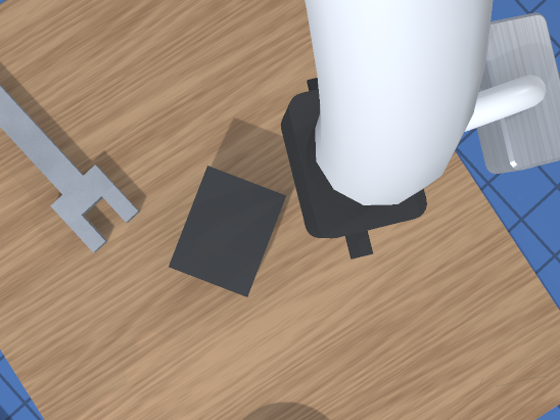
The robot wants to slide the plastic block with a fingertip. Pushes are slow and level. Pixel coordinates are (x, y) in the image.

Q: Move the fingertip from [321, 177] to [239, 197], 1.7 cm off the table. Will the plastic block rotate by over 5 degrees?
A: Yes

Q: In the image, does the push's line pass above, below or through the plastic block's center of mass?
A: Above it

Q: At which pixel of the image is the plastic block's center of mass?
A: [227, 231]

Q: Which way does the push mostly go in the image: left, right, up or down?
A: left
